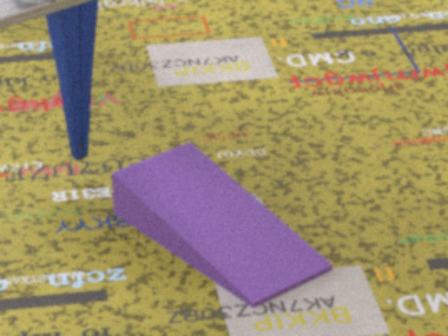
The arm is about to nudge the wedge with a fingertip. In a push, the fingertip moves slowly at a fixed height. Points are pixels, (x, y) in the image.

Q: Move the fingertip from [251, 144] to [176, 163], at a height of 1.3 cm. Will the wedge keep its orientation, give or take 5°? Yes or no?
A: No
